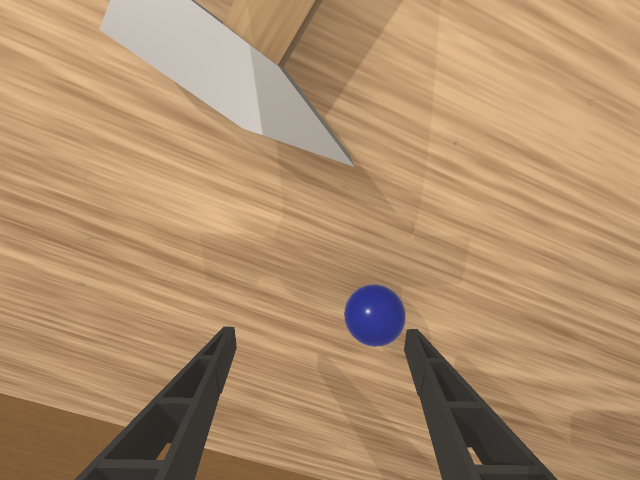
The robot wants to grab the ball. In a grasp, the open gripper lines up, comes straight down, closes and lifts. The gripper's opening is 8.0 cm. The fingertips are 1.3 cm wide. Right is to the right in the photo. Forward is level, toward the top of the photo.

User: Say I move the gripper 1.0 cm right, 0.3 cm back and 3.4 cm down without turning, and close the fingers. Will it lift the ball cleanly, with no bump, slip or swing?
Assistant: Yes

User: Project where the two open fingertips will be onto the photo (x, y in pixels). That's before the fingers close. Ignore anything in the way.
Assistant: (268, 302) and (409, 304)

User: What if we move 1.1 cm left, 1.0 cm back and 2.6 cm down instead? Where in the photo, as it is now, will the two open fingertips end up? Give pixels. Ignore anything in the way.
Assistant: (228, 320) and (373, 322)

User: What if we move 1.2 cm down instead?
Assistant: (241, 321) and (399, 323)

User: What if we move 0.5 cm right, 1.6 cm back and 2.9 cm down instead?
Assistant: (258, 325) and (399, 327)
